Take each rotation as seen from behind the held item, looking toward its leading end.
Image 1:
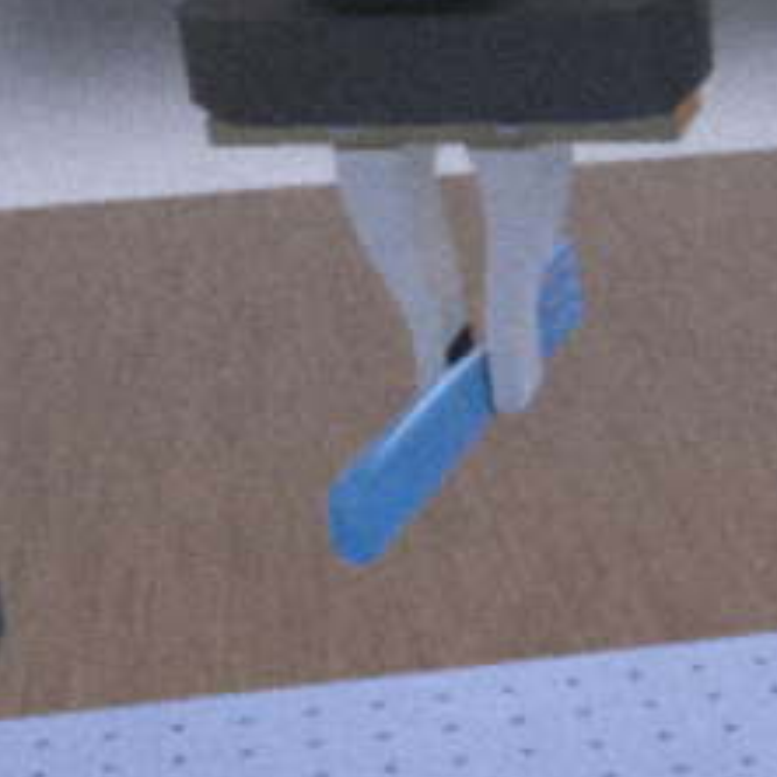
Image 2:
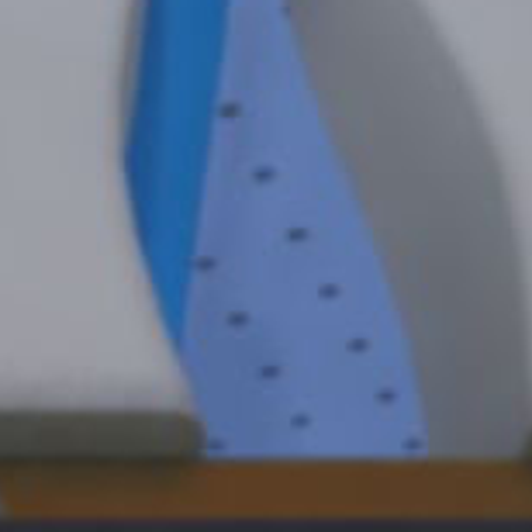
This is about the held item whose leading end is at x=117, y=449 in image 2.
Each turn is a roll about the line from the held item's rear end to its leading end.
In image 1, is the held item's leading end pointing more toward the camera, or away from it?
toward
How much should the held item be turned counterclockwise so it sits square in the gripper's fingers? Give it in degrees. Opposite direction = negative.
7
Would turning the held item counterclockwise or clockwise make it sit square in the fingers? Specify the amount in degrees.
counterclockwise, 7°
